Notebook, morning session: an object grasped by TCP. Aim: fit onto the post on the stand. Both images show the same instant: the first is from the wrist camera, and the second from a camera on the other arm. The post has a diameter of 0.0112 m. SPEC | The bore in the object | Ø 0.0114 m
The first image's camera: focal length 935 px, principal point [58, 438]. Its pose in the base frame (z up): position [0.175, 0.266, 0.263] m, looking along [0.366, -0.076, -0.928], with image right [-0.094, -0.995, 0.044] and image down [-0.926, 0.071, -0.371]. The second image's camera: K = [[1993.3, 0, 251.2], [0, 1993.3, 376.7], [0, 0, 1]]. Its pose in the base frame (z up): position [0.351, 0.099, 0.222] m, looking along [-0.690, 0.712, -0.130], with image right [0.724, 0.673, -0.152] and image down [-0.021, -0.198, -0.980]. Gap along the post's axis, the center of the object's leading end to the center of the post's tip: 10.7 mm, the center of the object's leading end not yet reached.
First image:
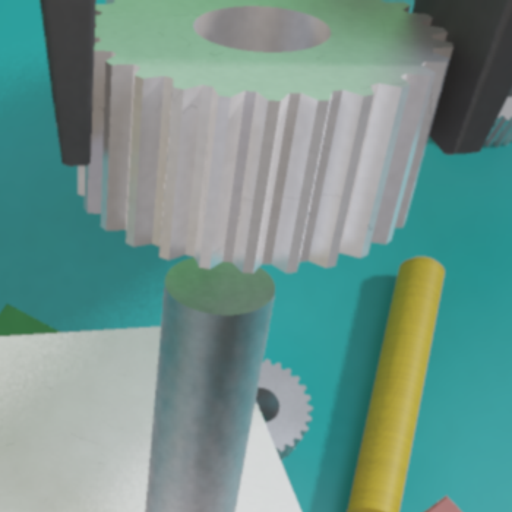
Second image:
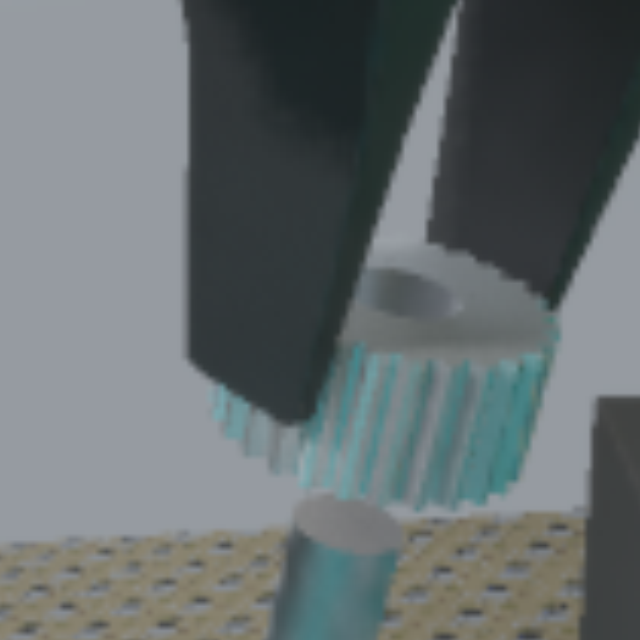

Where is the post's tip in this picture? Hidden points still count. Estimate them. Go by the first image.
[219, 283]

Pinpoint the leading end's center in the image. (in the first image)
[239, 186]

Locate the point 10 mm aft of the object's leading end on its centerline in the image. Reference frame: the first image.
[254, 79]

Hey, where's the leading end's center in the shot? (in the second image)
[366, 428]

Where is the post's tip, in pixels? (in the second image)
[348, 523]

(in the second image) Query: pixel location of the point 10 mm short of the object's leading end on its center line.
[389, 334]

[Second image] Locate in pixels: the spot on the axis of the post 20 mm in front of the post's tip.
[392, 340]

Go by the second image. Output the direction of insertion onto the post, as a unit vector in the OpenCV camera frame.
[-0.19, 0.89, 0.42]

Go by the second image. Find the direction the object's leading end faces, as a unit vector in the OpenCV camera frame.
[-0.19, 0.89, 0.42]

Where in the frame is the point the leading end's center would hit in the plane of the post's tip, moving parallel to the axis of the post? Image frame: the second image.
[343, 525]

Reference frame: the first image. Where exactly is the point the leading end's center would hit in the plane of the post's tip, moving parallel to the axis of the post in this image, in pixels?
[226, 283]

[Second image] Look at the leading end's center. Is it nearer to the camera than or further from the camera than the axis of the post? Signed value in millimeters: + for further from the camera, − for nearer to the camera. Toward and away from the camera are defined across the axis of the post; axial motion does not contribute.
-1

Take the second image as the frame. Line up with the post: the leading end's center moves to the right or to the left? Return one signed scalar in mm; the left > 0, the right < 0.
0

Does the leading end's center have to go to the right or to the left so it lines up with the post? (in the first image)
left
